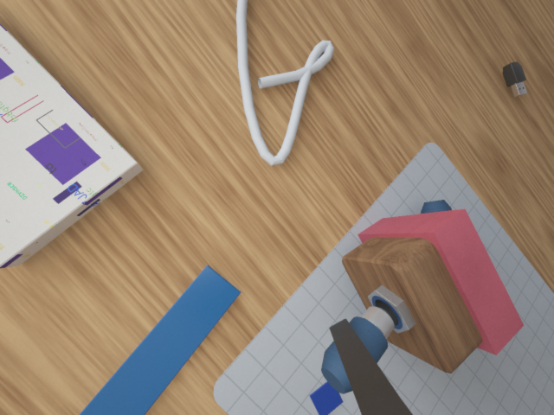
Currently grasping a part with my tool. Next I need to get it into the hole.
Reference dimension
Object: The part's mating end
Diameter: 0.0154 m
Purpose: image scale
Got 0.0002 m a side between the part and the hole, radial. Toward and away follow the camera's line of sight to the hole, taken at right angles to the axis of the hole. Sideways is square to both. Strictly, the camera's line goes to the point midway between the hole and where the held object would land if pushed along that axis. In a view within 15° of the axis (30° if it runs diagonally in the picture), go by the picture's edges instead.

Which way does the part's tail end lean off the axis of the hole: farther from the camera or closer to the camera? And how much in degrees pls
closer, 10°
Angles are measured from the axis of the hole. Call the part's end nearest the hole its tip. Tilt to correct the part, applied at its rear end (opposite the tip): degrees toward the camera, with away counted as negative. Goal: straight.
-10°
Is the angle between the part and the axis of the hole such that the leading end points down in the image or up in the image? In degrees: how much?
up, 10°
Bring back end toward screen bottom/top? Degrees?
Toward screen top, 10°
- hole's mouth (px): [386, 312]
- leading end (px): [382, 315]
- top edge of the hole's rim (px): [375, 300]
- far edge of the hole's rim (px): [382, 315]
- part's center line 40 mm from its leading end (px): [338, 372]
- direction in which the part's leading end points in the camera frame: [0.72, -0.45, 0.52]
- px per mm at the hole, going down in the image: 2.1
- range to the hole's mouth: 16.7 cm
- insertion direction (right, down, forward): [0.84, -0.46, 0.30]
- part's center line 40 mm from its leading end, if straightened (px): [325, 361]
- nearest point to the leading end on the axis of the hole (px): [382, 315]
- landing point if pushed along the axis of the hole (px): [386, 312]
